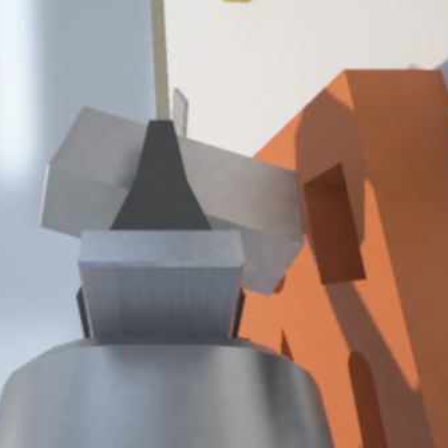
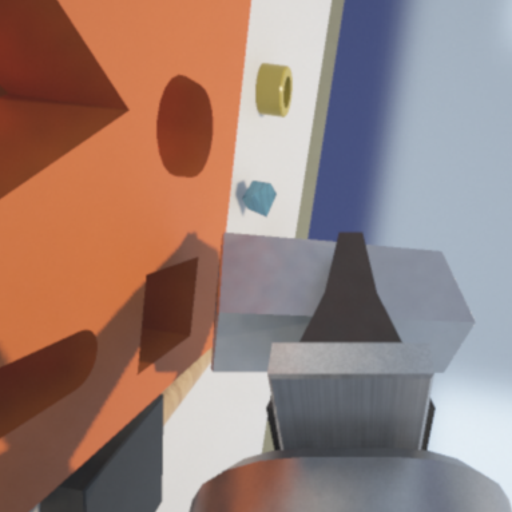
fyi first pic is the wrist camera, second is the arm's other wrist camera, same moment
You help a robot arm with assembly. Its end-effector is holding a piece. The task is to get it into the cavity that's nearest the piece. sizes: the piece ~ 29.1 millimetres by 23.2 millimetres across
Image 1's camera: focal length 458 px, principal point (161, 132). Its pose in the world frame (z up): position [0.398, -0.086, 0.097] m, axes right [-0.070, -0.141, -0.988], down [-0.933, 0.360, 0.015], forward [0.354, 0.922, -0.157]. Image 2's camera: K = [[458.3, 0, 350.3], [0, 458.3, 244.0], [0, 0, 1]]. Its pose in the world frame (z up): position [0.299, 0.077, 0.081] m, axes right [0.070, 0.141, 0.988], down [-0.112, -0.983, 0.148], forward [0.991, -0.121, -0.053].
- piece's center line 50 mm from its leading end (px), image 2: (391, 308)
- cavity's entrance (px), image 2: (171, 309)
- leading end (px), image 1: (284, 232)
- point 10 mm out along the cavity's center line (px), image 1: (297, 227)
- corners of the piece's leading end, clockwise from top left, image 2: (221, 234), (216, 312), (210, 368), (216, 290)
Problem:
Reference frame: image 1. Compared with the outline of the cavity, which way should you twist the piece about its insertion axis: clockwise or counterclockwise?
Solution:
Twist it clockwise.
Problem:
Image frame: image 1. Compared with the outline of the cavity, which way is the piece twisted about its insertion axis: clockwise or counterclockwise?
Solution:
It's twisted counterclockwise.
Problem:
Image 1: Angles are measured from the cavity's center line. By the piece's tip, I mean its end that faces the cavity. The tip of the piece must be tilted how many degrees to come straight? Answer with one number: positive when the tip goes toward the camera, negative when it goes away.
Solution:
-4°
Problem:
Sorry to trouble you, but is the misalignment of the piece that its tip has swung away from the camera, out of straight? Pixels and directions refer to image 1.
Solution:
No
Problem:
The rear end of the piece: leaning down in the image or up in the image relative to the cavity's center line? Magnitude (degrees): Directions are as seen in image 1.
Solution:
up, 20 degrees
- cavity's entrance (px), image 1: (330, 226)
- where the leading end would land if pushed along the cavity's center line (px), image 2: (172, 292)
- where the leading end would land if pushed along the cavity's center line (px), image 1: (323, 230)
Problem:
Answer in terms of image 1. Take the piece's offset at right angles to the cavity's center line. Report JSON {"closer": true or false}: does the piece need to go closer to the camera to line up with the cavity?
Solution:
{"closer": true}
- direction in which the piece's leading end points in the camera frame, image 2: [-0.96, -0.08, -0.28]
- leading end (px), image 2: (216, 299)
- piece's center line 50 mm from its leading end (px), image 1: (119, 181)
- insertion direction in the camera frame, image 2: [-0.99, -0.15, 0.05]
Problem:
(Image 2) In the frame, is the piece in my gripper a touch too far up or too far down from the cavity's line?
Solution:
up
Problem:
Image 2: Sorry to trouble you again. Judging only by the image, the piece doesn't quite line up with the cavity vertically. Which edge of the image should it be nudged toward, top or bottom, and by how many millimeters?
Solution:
Bottom, 4 mm
